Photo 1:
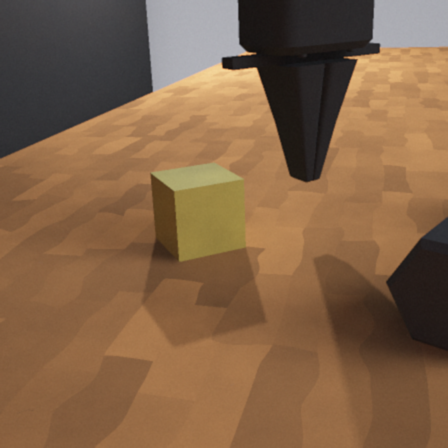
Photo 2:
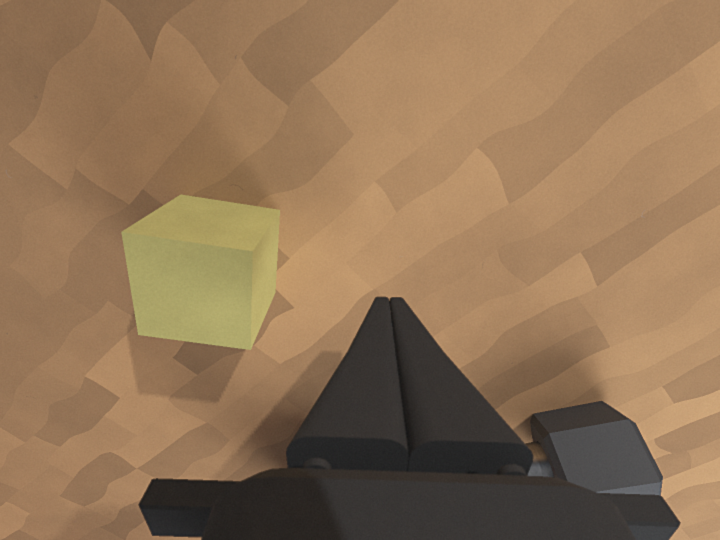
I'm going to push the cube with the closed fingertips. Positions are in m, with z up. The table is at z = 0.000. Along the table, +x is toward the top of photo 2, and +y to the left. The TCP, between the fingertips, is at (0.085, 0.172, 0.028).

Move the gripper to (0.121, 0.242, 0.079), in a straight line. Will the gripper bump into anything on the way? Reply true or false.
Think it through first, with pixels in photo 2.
Path of the gripper's tip: (387, 313) to (64, 306)
Height above the table: 0.028 m to 0.079 m
Nothing is in the way.
Answer: false

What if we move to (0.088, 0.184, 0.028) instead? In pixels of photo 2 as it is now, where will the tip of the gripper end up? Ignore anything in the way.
(356, 305)

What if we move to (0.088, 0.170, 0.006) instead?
(390, 277)

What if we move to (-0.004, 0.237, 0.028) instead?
(248, 461)

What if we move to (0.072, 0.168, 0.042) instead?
(399, 365)

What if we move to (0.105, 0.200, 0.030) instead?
(308, 266)
